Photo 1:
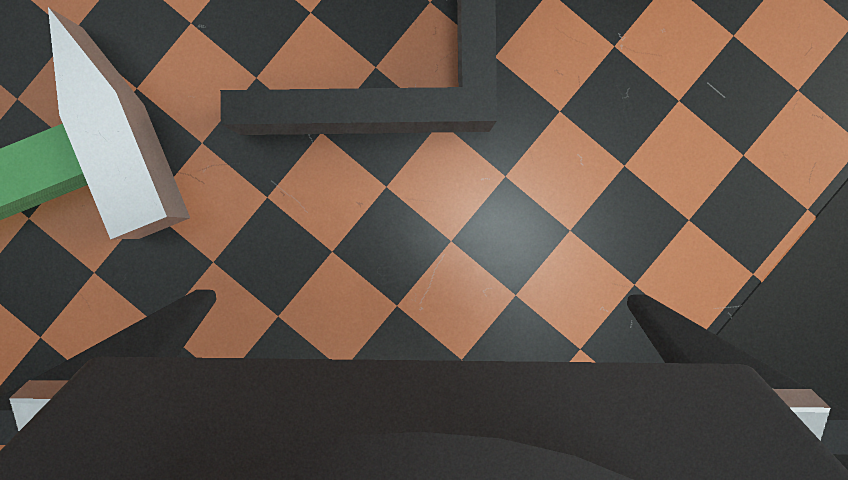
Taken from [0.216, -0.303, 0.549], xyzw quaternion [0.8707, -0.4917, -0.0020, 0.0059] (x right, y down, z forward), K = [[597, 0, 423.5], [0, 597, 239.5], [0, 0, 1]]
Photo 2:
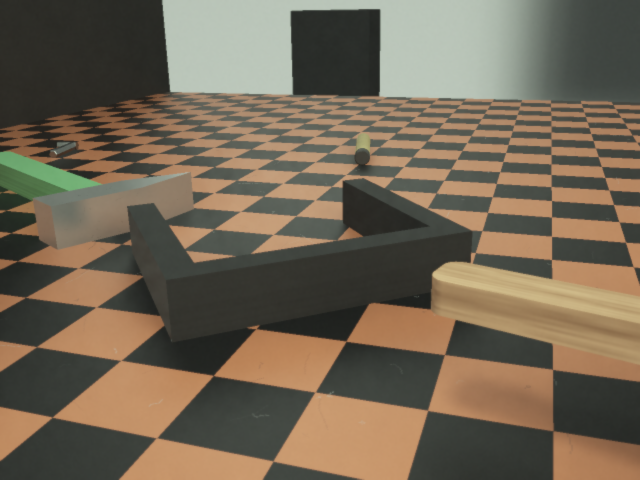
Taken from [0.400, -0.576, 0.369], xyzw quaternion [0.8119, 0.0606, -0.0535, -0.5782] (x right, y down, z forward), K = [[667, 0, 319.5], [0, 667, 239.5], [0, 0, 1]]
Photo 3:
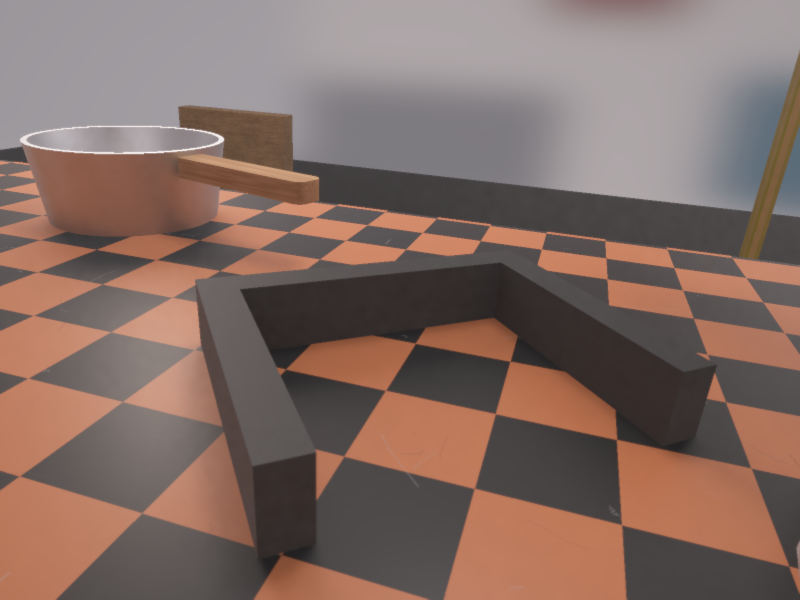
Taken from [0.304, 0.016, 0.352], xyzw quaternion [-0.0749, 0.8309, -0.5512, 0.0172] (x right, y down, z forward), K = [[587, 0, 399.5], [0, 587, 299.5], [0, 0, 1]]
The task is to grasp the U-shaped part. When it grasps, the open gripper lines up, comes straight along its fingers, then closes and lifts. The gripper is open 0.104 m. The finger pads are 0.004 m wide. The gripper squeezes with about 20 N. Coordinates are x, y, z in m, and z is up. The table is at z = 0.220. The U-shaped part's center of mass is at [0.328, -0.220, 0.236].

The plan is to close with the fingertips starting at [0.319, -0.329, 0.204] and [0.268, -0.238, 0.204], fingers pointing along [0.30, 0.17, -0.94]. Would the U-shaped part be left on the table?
Yes
